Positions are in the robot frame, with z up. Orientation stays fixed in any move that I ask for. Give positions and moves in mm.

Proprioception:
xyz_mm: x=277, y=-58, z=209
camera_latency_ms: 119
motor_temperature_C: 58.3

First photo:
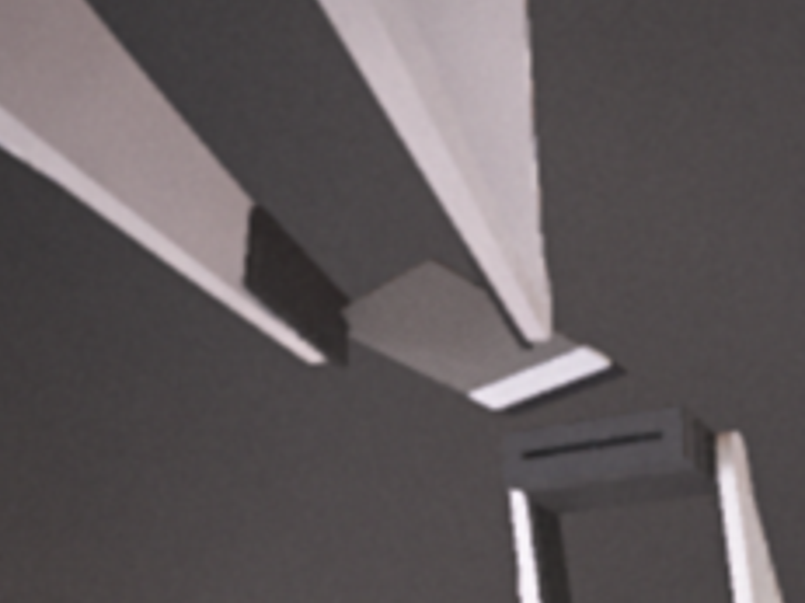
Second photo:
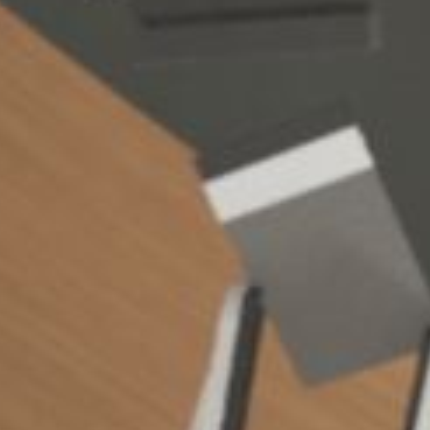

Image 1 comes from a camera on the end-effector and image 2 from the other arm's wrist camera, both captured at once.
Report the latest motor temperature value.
58.3 C
